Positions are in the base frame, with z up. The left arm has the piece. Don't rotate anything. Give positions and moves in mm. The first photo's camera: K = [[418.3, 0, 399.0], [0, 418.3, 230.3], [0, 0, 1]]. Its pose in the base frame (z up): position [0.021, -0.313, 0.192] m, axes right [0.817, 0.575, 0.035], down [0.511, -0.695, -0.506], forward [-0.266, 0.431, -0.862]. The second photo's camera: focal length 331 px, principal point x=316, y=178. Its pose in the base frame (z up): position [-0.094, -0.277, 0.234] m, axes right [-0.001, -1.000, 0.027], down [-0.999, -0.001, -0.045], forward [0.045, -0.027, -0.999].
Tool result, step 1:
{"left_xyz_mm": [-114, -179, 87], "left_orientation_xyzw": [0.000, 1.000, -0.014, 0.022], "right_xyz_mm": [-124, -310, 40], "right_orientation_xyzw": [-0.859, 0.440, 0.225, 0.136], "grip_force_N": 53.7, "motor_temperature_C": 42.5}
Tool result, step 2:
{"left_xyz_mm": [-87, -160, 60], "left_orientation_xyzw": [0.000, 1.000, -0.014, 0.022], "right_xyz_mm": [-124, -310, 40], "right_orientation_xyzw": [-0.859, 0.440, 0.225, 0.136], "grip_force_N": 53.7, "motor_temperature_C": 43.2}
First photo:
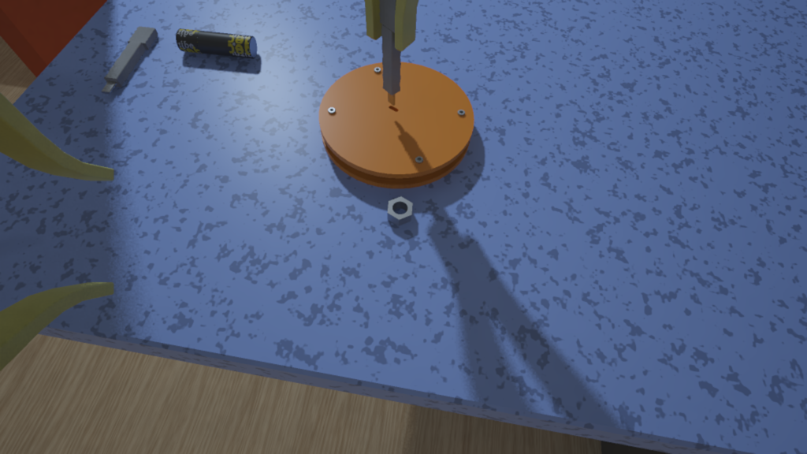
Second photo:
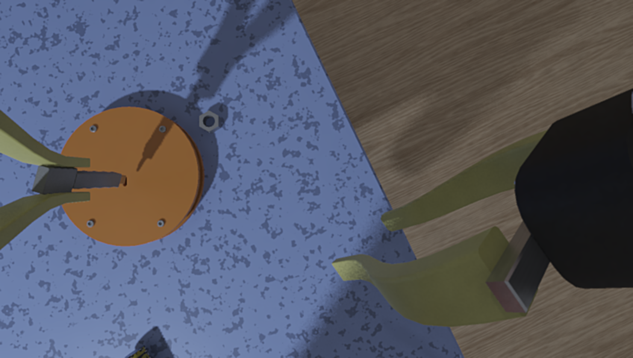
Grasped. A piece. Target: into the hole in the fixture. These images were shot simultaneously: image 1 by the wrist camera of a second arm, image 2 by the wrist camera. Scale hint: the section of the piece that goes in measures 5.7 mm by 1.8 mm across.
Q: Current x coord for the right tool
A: -124
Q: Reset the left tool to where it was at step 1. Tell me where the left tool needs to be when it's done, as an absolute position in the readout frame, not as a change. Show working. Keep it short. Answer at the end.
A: Now at [-87, -160, 60]
Move by [-27, -19, 27]
x: -87 - 27 = -114
y: -160 - 19 = -179
z: 60 + 27 = 87
Answer: [-114, -179, 87]
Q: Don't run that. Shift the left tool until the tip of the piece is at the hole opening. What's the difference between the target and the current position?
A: [-1, 4, -8]
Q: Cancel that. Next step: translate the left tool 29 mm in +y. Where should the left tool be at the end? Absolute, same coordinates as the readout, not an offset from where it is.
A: [-87, -131, 60]
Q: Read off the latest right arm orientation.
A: [-0.859, 0.440, 0.225, 0.136]
